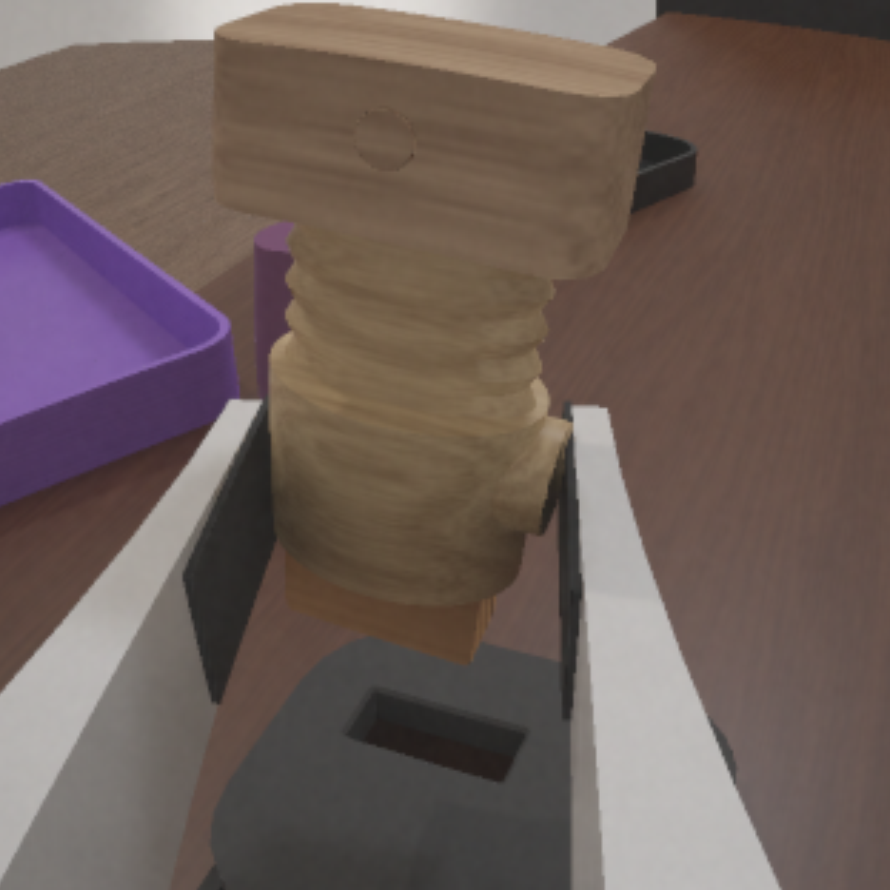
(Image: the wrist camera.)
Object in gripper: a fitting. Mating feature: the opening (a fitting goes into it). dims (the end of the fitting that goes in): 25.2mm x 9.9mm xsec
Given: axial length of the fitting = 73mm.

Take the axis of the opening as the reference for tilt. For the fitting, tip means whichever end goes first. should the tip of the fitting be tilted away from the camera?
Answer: no
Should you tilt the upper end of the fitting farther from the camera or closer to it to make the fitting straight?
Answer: farther
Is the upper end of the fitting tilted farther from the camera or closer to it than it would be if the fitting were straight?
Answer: closer
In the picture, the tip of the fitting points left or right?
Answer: left
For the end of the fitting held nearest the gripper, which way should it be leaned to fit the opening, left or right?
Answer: left
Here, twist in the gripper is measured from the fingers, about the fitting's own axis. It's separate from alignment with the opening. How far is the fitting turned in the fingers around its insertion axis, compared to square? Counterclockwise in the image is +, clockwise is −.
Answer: -15.0°
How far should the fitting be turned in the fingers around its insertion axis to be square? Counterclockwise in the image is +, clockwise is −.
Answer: 15.0°
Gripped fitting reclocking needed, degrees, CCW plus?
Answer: +15.0°
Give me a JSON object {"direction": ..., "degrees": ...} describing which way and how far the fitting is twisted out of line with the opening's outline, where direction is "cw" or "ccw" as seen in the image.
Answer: {"direction": "ccw", "degrees": 3.4}
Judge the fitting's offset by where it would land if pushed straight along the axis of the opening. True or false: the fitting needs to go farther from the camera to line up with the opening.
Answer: True
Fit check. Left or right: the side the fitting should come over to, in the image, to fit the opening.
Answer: Right
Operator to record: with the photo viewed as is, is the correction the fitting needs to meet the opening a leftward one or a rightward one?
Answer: Rightward
